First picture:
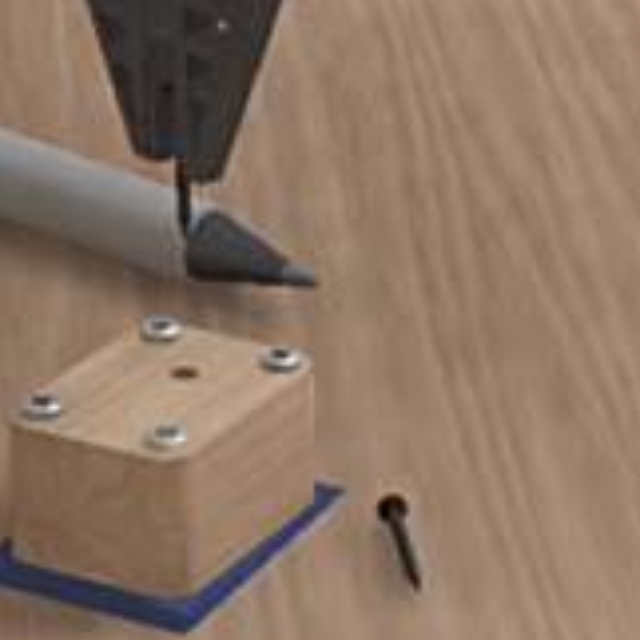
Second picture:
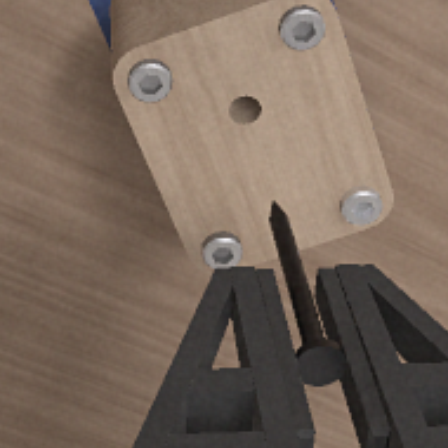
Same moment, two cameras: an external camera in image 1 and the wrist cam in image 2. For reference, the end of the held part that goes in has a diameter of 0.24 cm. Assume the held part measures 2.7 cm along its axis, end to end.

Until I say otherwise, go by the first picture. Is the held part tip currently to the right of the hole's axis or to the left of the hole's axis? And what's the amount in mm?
Right, 1 mm
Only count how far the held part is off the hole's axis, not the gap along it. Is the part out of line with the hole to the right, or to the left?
right
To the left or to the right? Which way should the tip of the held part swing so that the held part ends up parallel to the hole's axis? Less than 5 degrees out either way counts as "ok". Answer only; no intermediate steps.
ok
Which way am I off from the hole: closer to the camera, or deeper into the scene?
Deeper into the scene.
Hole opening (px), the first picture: (183, 373)
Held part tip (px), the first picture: (184, 240)
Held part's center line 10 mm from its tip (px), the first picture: (183, 184)
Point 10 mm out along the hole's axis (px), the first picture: (181, 319)
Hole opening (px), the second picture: (245, 110)
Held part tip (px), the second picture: (273, 201)
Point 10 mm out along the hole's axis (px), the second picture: (255, 147)
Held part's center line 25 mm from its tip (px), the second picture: (316, 350)
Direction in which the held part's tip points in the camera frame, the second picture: [-0.04, -0.41, 0.91]
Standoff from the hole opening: 24 mm
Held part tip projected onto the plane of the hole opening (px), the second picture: (245, 104)
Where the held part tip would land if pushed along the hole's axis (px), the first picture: (188, 372)
